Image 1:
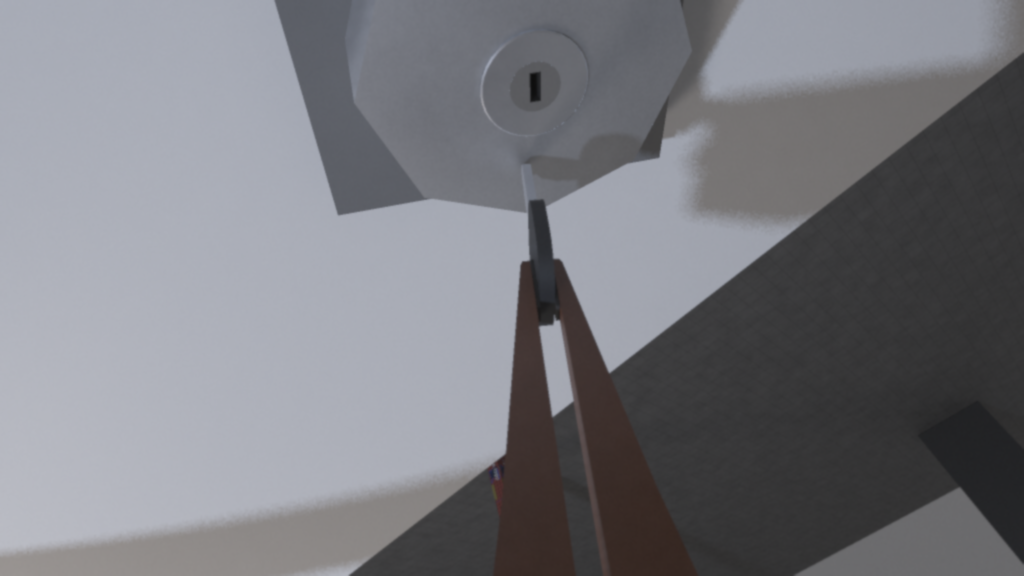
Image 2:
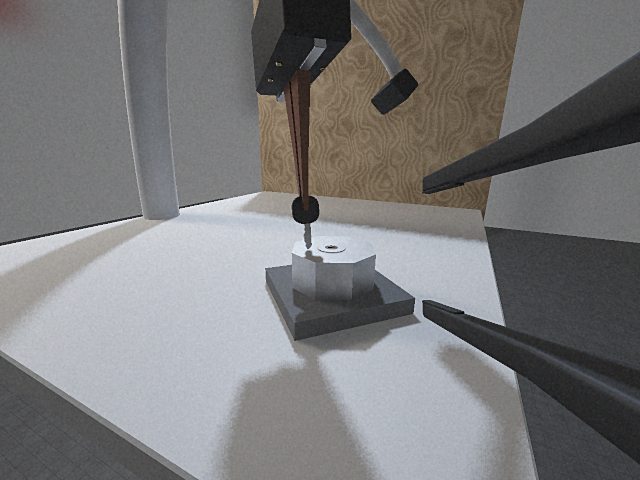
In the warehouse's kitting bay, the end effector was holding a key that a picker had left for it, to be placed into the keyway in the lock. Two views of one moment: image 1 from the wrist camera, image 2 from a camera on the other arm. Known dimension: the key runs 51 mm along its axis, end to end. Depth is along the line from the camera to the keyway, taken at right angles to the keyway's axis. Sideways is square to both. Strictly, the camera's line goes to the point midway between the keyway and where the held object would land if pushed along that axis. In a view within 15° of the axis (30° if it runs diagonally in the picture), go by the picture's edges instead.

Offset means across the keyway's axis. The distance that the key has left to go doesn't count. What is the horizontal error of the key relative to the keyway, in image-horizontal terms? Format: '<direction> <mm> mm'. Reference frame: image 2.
left 22.9 mm
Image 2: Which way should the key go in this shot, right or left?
It should go right.
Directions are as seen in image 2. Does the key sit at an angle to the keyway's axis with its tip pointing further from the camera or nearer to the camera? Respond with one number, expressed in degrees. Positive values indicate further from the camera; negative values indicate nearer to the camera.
-9
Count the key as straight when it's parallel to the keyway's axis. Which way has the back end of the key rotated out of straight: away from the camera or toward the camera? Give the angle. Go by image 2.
Away from the camera, 9°
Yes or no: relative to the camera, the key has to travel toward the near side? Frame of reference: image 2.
No
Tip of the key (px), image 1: (525, 168)
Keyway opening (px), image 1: (535, 87)
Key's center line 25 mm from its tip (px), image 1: (534, 227)
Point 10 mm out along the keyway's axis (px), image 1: (546, 106)
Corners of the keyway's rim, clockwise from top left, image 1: (529, 73), (540, 71), (541, 100), (529, 102)
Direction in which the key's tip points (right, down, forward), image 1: [-0.08, -0.71, 0.70]
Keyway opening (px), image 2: (331, 247)
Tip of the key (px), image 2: (308, 248)
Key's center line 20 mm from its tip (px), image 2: (306, 228)
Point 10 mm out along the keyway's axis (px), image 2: (331, 237)
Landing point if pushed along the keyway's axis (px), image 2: (308, 248)
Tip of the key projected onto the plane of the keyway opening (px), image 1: (525, 168)
